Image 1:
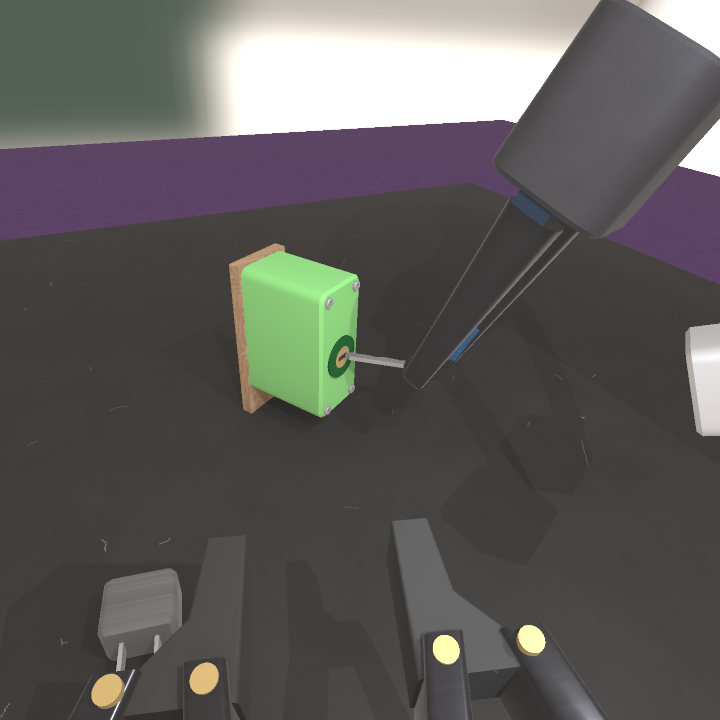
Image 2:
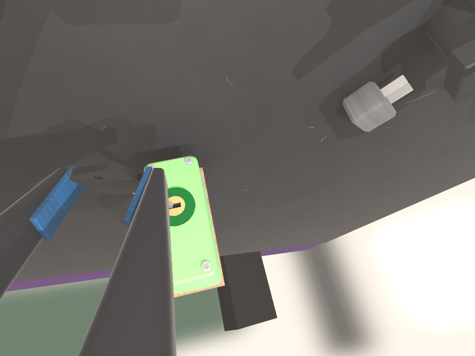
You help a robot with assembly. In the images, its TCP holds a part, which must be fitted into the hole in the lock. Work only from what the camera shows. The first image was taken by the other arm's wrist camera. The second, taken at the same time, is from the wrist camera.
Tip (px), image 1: (345, 355)
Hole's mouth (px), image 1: (342, 356)
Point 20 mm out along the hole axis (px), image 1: (372, 368)
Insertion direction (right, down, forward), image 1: [-0.85, -0.33, 0.42]
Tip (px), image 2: (170, 206)
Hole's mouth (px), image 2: (174, 205)
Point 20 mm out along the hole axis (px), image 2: (166, 192)
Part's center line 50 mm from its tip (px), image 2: (109, 178)
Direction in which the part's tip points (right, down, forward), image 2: [0.32, 0.34, 0.89]
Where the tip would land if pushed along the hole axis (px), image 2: (170, 206)
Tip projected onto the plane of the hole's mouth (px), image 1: (344, 354)
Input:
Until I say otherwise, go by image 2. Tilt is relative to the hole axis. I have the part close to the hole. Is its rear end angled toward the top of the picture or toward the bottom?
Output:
Bottom
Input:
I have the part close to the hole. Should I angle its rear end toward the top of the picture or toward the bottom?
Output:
Top
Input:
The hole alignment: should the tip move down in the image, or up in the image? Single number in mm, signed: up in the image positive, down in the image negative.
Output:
0.6
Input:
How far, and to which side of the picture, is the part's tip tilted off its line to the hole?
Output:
18° to the right
